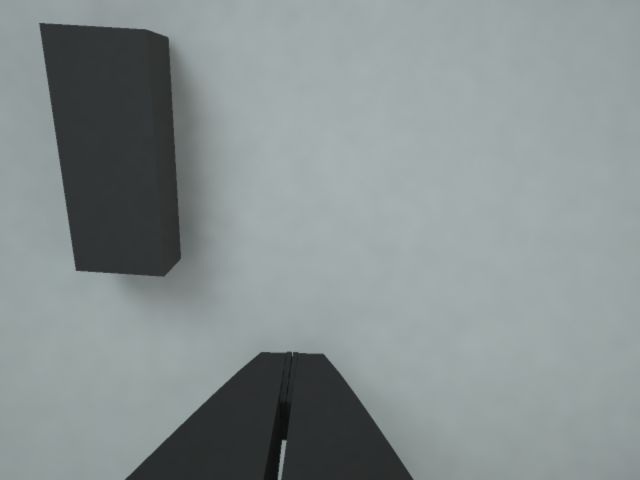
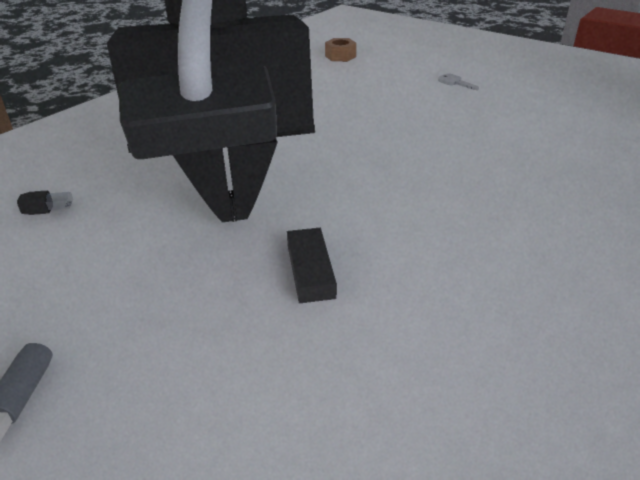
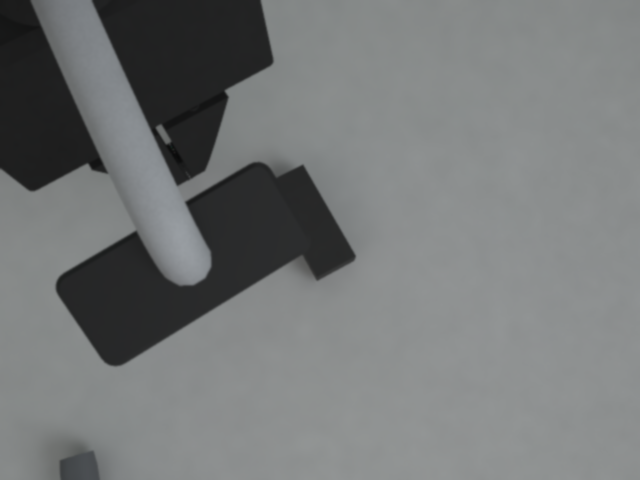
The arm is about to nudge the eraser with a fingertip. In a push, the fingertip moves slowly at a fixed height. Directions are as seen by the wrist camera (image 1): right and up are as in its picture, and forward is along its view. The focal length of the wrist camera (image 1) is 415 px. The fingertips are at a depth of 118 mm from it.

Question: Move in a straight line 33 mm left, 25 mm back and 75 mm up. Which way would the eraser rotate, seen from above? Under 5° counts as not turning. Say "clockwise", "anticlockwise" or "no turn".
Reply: anticlockwise
